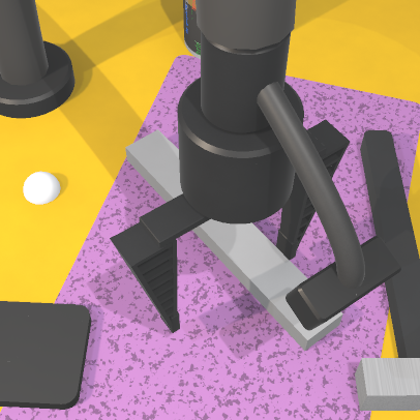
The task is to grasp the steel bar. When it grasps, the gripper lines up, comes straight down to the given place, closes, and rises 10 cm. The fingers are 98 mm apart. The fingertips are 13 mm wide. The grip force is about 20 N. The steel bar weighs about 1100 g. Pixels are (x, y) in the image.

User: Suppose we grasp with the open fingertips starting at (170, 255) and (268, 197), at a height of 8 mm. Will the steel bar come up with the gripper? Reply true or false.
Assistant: true
